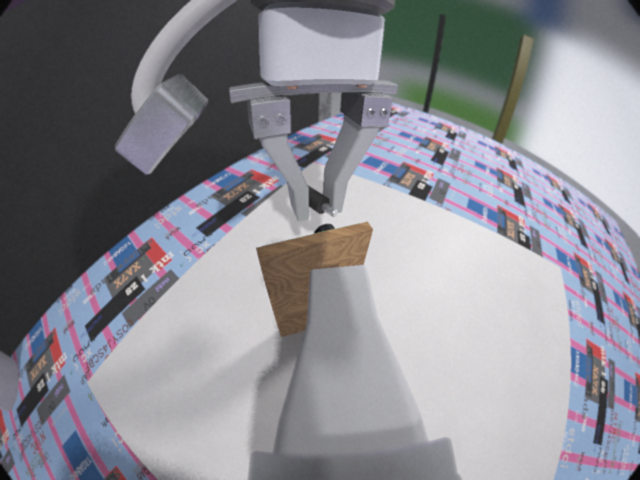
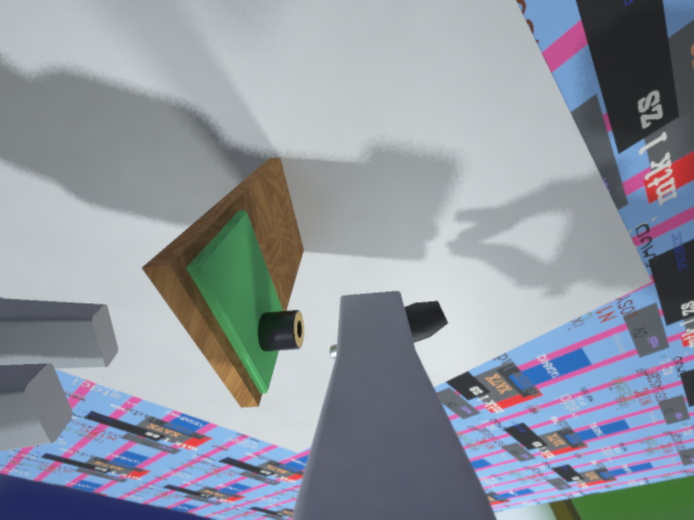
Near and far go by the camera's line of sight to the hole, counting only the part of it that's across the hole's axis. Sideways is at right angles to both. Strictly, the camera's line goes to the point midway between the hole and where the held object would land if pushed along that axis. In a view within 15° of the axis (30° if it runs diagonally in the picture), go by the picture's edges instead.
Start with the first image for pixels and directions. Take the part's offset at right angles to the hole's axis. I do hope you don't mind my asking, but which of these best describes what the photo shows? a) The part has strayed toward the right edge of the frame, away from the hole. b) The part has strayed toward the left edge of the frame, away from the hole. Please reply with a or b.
a
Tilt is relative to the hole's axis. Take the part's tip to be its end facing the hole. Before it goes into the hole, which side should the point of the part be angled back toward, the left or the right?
It should be angled back toward the left.
